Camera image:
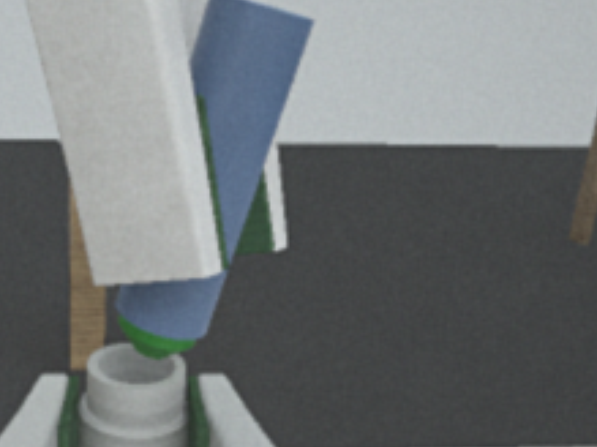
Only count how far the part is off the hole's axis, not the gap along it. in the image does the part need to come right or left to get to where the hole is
left
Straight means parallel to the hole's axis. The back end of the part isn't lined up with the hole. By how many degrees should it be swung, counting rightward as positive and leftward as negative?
-14°
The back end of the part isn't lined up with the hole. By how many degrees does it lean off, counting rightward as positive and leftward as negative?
+14°
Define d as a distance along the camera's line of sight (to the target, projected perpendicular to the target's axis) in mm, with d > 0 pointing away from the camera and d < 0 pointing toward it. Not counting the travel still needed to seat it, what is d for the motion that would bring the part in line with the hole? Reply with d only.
3.8
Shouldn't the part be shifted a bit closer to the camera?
No
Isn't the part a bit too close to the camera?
Yes
